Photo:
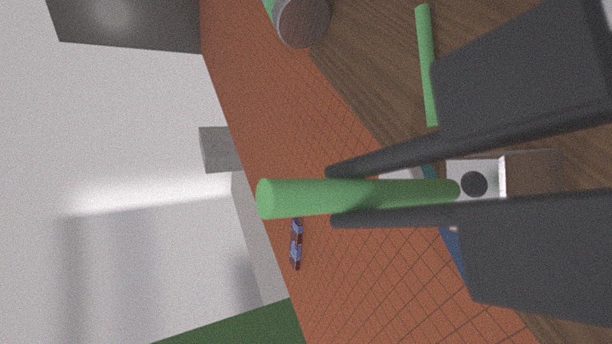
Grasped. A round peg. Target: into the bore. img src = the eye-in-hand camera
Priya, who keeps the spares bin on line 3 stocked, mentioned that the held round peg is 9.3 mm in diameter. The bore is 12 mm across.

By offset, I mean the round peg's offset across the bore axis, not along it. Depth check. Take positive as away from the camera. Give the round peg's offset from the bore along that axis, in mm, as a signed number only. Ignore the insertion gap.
-0.7

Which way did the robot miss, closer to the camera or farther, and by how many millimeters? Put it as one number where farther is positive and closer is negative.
-0.7 mm

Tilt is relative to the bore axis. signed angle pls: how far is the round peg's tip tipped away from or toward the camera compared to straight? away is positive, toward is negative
+10.6°

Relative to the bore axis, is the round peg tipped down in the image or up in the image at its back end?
up

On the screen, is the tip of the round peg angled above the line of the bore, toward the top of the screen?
No

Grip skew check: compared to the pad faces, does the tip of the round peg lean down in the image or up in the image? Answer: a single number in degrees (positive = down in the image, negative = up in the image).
0.0

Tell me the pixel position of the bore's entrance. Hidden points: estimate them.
(473, 184)

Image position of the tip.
(448, 190)

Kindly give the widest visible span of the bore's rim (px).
29 px

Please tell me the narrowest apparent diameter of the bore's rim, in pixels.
26 px

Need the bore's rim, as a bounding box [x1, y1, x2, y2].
[460, 170, 487, 197]

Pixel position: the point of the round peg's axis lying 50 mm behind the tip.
(363, 194)

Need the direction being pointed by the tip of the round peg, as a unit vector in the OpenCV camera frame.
[0.81, 0.02, 0.58]

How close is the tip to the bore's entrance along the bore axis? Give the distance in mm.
17.5 mm

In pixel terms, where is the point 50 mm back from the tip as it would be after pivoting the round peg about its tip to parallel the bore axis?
(346, 210)

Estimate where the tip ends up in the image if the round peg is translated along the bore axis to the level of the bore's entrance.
(475, 185)
